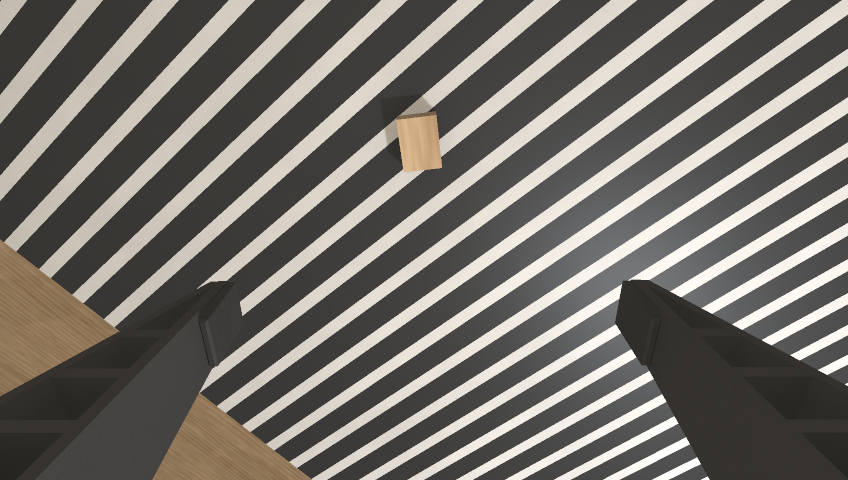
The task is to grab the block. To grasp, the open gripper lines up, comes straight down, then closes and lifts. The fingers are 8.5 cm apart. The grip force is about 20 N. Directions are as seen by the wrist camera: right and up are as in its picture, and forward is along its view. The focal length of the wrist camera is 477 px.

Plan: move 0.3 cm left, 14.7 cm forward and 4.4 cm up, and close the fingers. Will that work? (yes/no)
no
